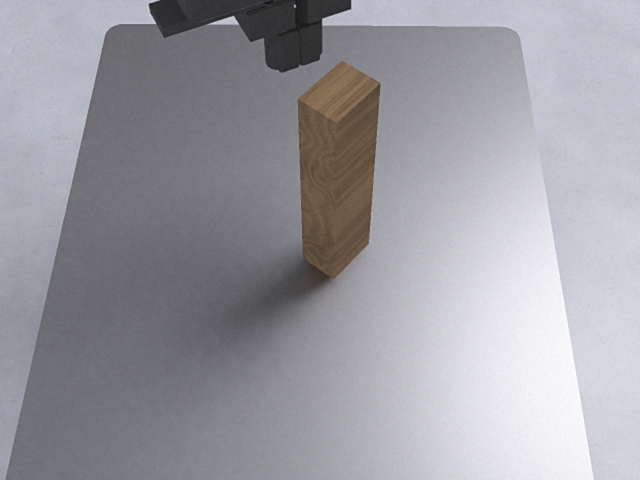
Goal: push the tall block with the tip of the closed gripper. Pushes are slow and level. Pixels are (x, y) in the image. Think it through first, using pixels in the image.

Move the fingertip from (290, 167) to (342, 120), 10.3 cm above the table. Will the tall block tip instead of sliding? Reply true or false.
Center of mass: (337, 179)
The push is 10.3 cm up, and the edge of the base is 1.5 cm past the center of mass.
Tipping takes table friction over about 0.1, and most tables have more.
Answer: true
